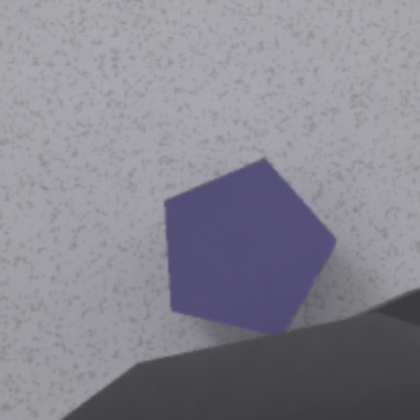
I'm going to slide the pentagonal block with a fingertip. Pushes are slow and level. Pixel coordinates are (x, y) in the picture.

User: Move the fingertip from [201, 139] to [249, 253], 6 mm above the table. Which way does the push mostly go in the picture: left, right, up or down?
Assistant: down

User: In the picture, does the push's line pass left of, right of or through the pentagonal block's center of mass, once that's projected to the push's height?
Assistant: Through it

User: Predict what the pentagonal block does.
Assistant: It slides along with almost no turn.
